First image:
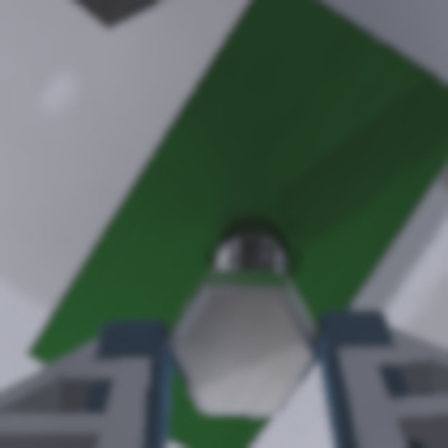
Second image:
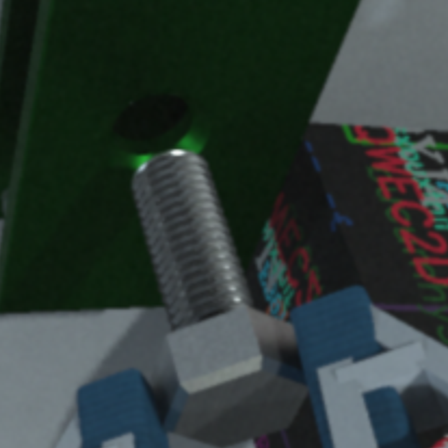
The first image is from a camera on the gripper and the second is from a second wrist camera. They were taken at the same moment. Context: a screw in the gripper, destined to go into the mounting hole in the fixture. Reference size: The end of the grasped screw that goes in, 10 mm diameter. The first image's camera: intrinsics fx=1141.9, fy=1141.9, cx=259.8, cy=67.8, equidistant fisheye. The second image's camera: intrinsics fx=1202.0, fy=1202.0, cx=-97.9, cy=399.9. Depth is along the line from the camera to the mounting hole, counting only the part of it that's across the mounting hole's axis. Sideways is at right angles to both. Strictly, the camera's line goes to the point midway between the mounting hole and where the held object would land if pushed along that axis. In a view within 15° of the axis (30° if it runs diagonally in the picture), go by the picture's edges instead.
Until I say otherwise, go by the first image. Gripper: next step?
It's lined up and straight, so slide it straight in.

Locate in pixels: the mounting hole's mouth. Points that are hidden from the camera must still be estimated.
(253, 252)

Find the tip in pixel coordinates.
(251, 266)

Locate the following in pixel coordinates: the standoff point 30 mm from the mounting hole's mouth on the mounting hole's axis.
(247, 315)

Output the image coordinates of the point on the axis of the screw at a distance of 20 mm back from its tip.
(247, 309)

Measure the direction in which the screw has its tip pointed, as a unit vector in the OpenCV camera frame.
[0.02, -0.11, 0.99]

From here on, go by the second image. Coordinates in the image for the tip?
(168, 176)

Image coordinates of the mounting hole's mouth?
(155, 136)

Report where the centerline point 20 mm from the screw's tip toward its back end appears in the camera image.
(205, 295)

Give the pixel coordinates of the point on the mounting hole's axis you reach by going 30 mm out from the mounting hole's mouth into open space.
(209, 312)

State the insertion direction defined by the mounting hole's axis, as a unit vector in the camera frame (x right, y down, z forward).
[-0.09, -0.82, 0.57]

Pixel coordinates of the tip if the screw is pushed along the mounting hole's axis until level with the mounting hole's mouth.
(156, 135)

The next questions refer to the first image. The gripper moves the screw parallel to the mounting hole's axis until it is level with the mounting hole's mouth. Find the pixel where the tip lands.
(252, 252)
